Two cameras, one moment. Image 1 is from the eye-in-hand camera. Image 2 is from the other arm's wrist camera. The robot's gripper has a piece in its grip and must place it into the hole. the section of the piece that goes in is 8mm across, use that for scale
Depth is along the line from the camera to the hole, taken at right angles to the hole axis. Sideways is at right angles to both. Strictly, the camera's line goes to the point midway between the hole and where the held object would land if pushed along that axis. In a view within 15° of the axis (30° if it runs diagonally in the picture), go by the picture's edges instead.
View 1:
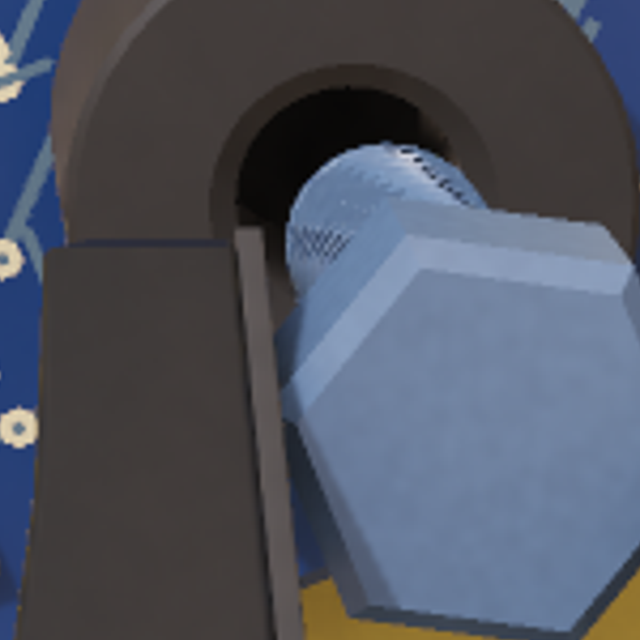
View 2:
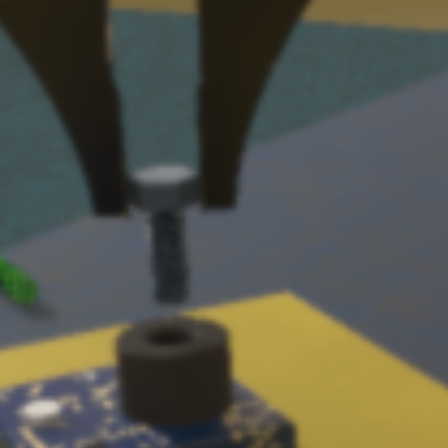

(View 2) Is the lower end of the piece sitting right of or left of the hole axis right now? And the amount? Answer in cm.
0.0 cm
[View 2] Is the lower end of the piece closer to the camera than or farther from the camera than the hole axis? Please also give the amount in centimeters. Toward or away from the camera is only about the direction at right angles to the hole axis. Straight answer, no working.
0.0 cm
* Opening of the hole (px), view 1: [353, 206]
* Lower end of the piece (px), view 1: [386, 241]
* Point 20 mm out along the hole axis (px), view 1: [425, 347]
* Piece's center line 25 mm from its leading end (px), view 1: [491, 444]
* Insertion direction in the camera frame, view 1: [0.02, -0.08, 1.00]
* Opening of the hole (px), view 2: [172, 335]
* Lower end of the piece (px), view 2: [171, 299]
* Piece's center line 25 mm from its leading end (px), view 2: [163, 177]
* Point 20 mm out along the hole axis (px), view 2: [165, 239]
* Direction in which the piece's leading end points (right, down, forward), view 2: [0.00, 0.93, 0.36]
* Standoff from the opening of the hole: 0.7 cm
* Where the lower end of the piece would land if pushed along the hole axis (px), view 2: [173, 334]
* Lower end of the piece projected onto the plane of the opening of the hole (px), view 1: [361, 194]
